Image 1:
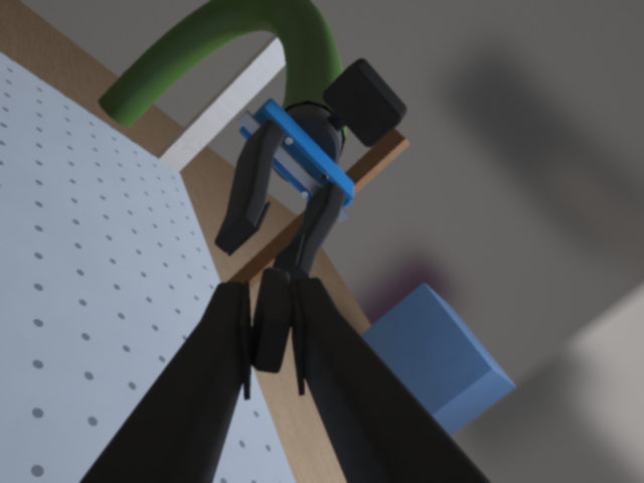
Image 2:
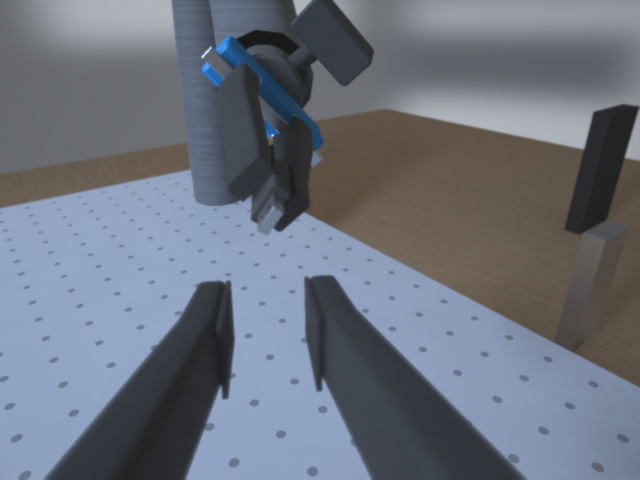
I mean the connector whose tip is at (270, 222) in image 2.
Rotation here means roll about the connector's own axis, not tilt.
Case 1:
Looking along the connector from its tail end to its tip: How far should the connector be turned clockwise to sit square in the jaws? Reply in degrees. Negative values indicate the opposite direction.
-14

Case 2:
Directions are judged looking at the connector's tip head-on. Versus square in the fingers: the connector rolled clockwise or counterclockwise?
counterclockwise
